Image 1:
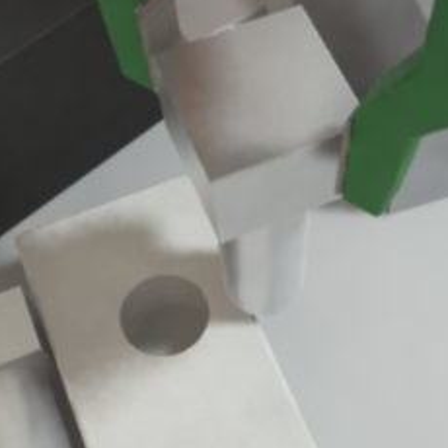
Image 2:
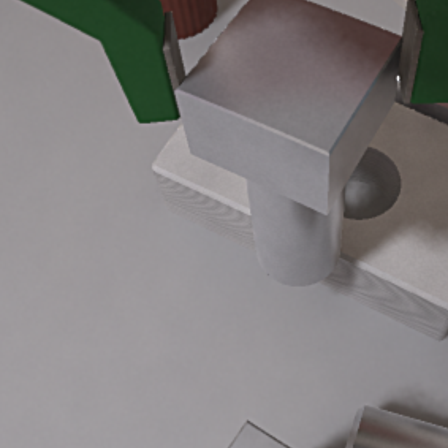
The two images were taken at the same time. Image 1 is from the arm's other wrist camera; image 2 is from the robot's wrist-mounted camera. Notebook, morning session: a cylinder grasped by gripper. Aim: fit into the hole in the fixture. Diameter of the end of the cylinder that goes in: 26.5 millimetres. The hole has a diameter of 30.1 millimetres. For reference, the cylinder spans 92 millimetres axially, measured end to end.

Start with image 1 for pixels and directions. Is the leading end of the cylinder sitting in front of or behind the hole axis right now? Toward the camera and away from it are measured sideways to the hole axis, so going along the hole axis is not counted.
behind
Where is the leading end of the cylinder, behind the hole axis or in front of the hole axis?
behind
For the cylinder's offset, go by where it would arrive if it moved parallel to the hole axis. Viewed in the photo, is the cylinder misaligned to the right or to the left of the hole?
Right
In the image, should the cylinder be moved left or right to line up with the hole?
Left
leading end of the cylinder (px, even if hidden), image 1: (263, 281)
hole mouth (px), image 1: (164, 314)
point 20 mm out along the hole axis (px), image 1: (154, 288)
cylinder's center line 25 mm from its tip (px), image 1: (262, 245)
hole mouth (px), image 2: (357, 181)
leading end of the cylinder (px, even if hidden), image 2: (298, 250)
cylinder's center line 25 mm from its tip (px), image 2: (297, 213)
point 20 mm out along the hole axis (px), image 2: (361, 148)
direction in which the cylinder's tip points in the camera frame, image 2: [0.00, 0.35, 0.94]
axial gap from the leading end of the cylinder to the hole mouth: 4 mm
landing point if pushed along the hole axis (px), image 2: (298, 256)
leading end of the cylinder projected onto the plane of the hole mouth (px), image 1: (263, 287)
